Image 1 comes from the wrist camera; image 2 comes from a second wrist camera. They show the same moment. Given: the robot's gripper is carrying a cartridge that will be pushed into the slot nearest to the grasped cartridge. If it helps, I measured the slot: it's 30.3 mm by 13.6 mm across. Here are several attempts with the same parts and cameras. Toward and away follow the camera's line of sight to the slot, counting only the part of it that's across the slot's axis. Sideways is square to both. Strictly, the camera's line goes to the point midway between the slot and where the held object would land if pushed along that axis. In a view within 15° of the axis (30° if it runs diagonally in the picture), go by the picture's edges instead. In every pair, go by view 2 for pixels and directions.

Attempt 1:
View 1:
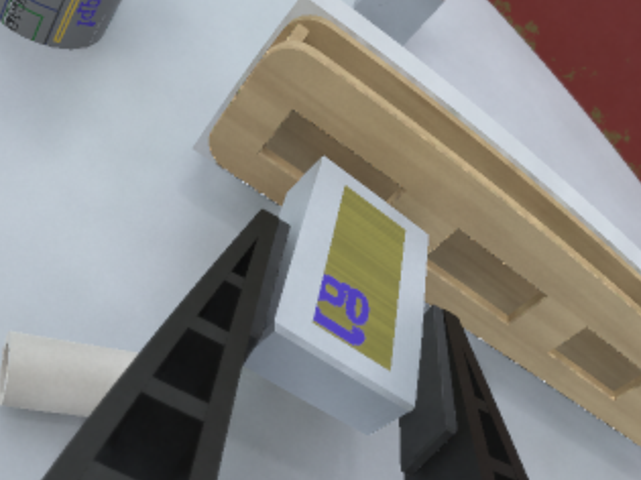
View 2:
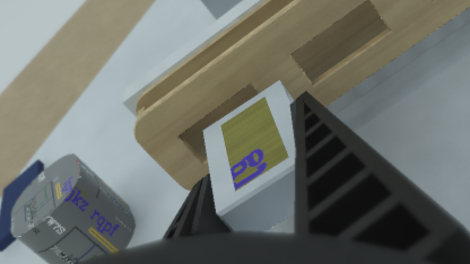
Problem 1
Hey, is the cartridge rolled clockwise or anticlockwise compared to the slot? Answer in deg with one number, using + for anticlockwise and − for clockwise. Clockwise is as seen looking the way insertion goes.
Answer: -3
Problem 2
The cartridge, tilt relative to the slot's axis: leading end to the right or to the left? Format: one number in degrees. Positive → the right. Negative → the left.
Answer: -2
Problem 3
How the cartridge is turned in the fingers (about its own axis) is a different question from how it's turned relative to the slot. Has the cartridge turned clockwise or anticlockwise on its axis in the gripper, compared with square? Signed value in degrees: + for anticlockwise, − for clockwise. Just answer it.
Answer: -9
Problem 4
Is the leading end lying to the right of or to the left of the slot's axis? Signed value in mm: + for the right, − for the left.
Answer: 8.6
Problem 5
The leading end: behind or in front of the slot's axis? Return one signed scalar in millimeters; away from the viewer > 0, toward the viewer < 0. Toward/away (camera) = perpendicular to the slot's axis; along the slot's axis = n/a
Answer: -3.4
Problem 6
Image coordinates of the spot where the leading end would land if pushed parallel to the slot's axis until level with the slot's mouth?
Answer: [249, 111]

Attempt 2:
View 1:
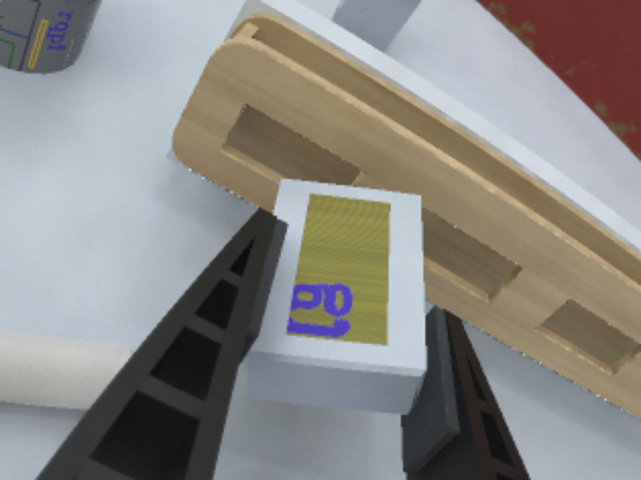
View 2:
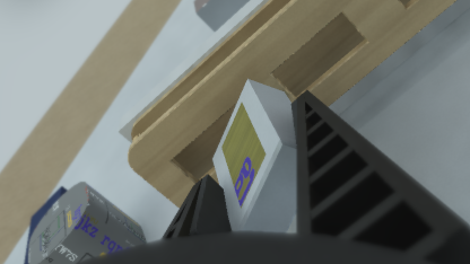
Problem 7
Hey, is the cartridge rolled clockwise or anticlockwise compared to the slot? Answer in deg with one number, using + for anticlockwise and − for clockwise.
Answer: 24
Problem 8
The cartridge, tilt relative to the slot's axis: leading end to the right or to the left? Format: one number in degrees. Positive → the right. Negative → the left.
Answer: -5
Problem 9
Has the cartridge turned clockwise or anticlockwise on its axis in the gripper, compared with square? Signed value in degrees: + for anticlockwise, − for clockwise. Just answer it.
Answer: 24
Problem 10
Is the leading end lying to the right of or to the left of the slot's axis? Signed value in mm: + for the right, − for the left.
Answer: 11.4
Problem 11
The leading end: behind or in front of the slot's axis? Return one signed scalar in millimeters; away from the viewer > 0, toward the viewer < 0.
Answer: -10.5
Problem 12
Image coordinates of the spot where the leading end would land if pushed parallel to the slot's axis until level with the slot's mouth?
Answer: [245, 114]

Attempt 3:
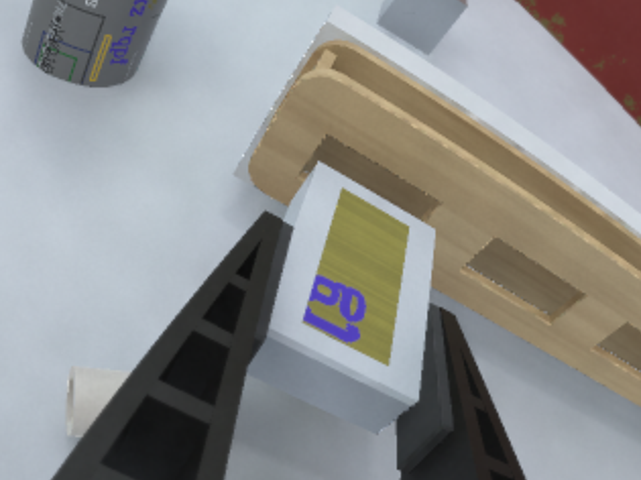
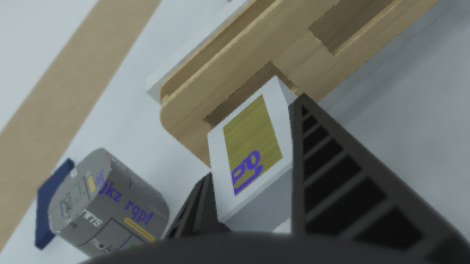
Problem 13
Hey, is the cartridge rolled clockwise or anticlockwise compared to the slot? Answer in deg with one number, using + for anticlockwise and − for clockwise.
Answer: 0
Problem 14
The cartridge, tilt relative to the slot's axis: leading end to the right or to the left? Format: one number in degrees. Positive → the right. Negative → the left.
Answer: 0
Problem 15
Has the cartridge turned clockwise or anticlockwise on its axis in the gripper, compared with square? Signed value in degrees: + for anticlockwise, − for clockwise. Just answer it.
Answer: 0
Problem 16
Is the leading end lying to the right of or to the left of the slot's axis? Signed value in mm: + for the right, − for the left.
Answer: 0.0
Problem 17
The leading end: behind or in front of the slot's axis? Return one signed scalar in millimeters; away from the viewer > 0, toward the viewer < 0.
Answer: 0.0
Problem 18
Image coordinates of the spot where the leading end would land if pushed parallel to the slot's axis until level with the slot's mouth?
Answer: [250, 104]

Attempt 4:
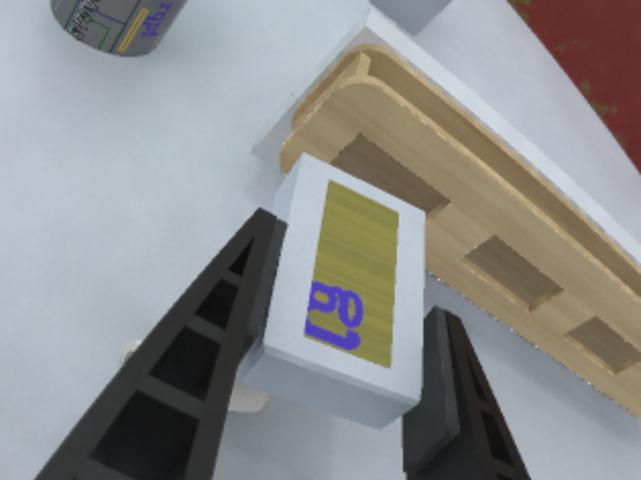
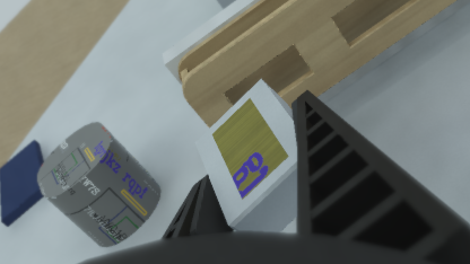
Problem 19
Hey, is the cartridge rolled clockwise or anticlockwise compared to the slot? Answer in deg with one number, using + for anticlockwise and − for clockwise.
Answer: 8
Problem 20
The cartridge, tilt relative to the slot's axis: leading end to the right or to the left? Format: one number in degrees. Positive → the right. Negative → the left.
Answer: -4
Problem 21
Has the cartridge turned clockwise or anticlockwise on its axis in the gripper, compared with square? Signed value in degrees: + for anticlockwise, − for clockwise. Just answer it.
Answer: 0
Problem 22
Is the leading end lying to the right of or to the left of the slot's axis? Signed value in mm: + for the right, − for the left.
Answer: -14.3
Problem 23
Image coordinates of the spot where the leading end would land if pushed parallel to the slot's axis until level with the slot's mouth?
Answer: [229, 93]

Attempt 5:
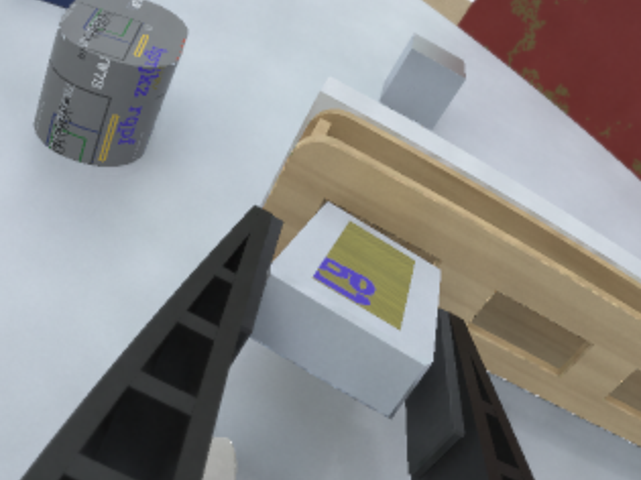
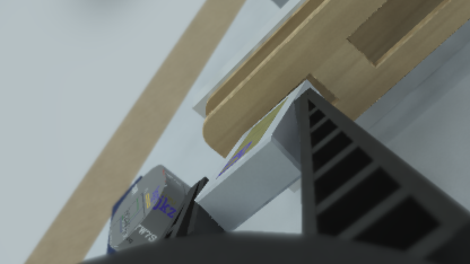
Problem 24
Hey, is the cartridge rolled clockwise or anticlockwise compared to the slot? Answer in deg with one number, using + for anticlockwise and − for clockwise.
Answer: 0
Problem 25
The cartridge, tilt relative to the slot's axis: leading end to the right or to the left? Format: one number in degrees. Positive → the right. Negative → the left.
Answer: 15
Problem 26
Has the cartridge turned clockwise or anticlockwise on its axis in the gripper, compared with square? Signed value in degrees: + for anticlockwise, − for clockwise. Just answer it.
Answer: 2
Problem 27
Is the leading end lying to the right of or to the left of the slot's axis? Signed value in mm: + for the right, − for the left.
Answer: -1.4
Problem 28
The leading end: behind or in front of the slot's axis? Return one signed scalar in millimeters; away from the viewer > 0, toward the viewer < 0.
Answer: -1.6
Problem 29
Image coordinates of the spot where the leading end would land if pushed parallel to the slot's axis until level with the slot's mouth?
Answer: [287, 114]

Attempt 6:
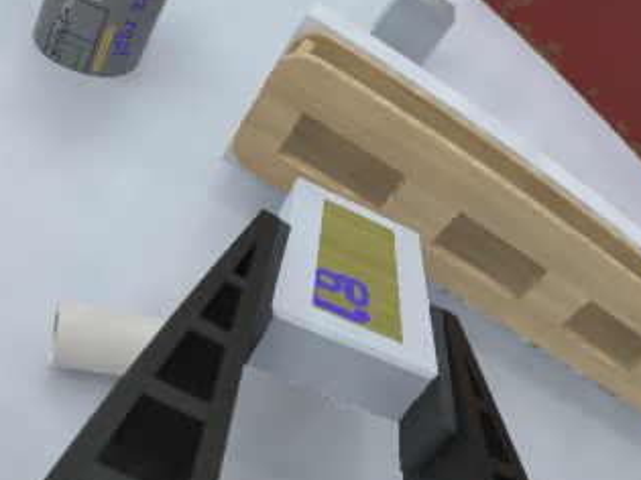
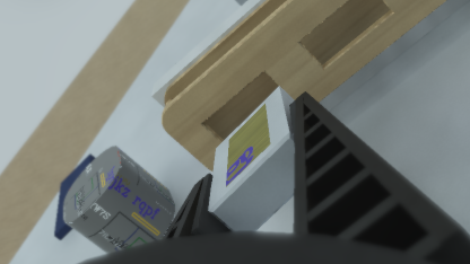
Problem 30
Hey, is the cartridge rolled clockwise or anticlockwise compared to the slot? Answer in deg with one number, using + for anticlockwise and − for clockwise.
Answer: 4
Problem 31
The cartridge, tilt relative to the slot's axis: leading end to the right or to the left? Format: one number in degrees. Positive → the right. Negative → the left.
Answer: 2
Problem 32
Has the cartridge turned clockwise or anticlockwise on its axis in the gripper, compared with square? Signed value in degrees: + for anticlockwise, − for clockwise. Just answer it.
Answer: 4
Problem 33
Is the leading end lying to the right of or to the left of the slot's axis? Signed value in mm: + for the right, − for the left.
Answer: 4.5
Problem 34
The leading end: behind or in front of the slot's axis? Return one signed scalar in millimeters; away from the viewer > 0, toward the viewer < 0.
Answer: -3.7
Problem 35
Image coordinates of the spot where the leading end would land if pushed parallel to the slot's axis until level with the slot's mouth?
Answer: [256, 99]
